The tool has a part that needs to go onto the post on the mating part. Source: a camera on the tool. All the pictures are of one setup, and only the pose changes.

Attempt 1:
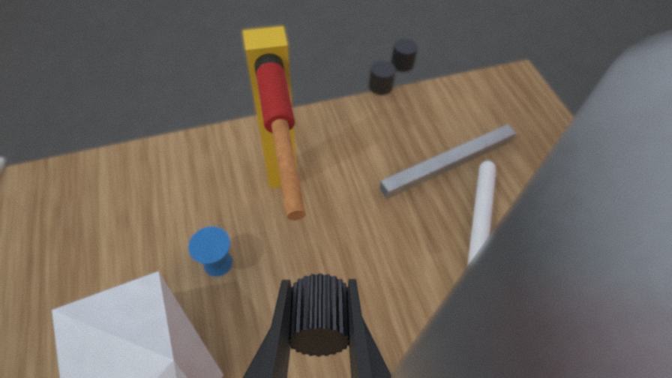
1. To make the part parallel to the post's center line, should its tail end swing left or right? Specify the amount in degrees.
10° right

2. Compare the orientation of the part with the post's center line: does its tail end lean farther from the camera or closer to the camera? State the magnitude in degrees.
14° closer

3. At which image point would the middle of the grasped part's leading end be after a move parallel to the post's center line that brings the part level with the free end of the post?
(305, 215)

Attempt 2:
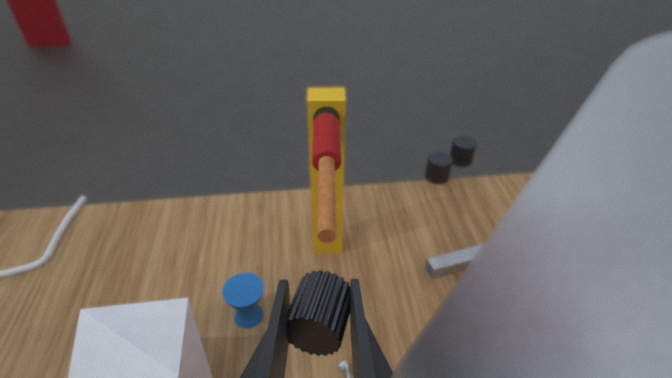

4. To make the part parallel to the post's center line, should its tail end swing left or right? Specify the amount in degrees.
15° right

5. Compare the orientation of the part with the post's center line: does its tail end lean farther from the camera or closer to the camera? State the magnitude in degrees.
3° closer

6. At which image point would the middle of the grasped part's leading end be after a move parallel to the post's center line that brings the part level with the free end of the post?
(326, 243)

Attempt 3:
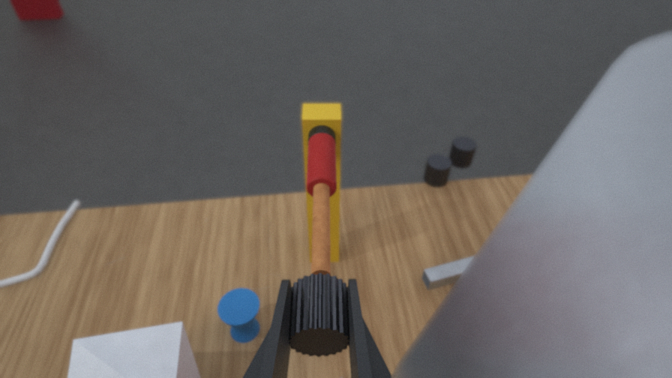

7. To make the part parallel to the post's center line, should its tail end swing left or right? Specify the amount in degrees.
0°

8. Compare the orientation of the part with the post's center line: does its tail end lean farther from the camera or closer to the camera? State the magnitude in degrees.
0°

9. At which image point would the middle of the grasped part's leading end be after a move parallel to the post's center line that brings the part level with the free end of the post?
(319, 266)

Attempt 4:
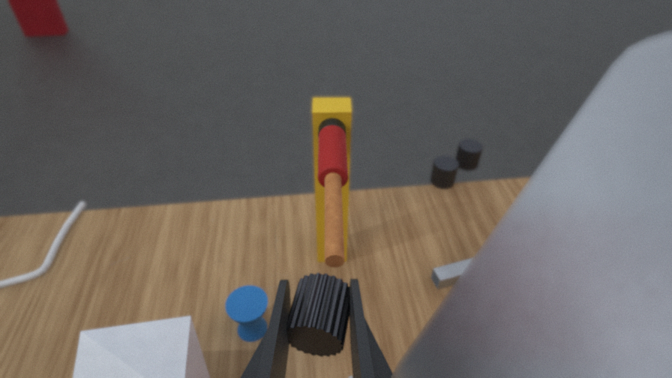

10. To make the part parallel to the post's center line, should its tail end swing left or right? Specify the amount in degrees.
12° right

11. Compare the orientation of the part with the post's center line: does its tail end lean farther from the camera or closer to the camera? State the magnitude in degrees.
2° farther

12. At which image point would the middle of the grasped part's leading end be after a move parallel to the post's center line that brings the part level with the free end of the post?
(325, 262)

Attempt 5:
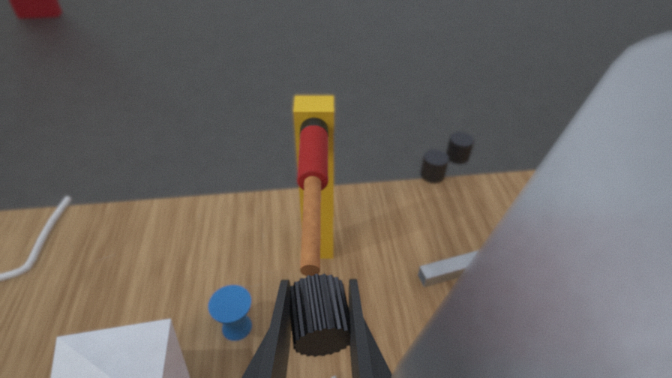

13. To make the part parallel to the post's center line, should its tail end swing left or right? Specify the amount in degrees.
8° left

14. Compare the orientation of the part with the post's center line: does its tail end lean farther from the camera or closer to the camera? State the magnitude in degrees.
1° farther

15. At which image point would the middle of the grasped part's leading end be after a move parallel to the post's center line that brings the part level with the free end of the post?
(316, 270)

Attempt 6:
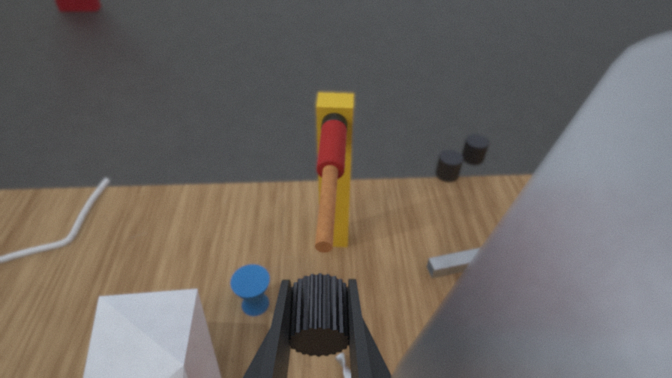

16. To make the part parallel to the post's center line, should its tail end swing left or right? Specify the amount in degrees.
4° left

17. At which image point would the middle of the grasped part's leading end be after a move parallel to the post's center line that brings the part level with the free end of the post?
(324, 232)

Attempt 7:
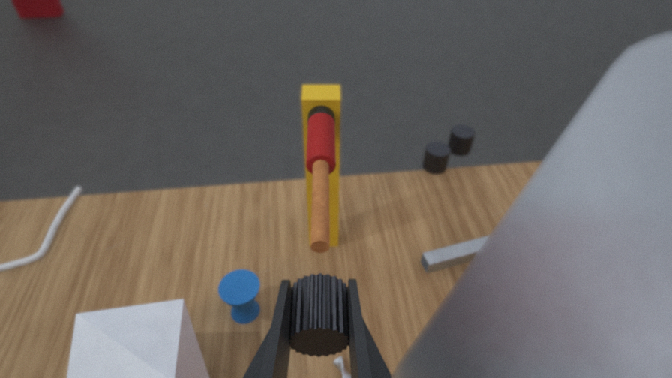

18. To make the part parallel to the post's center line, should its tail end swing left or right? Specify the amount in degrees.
0°

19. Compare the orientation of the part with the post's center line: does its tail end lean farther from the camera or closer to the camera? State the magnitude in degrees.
0°

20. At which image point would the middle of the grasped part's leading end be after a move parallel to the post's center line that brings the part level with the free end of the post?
(320, 246)

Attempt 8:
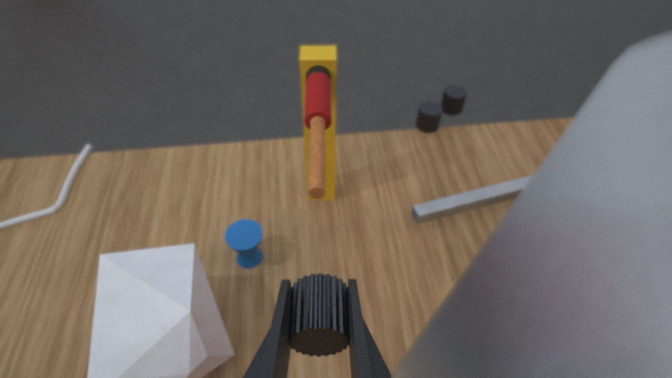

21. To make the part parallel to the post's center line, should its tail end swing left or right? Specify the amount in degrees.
0°

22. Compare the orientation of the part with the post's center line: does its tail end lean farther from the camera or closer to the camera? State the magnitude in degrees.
5° closer

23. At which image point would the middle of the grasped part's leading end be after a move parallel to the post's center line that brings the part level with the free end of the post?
(320, 186)
